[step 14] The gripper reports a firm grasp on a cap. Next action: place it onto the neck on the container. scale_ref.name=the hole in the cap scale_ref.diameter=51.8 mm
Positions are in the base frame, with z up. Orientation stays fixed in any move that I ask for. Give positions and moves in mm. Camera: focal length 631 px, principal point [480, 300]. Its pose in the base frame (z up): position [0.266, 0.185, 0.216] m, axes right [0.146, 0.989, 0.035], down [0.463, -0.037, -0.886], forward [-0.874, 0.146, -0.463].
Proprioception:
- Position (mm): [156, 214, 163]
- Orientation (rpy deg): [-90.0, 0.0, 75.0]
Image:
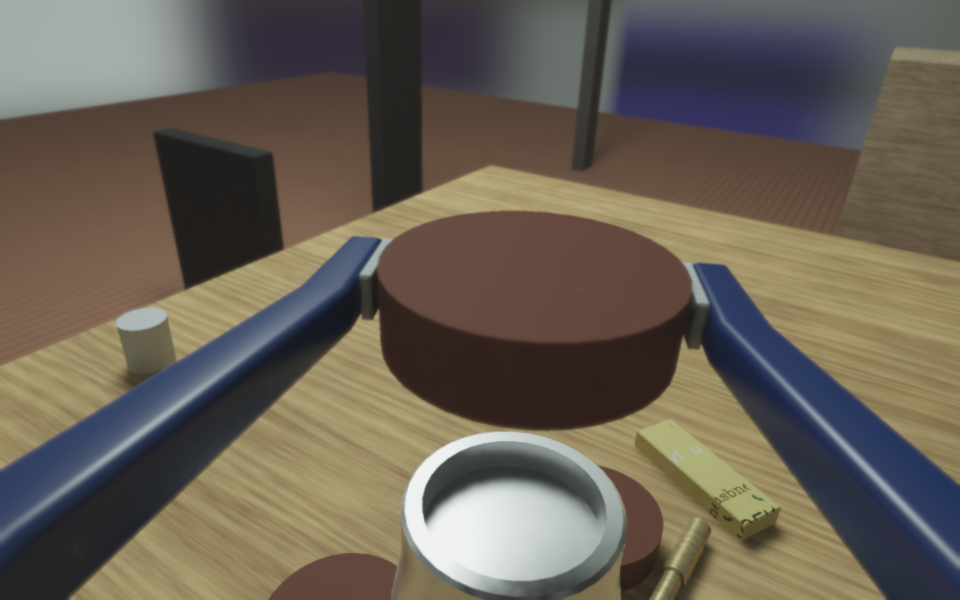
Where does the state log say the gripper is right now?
[156, 214, 163]
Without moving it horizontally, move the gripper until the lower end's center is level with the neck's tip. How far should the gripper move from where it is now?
[0, 0, -43]
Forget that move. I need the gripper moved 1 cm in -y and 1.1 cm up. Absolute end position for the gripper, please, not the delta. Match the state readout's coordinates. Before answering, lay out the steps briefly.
Now at [156, 214, 163]
Move by [0, -10, 11]
x: 156 + 0 = 156
y: 214 - 10 = 204
z: 163 + 11 = 174
Answer: [156, 204, 174]
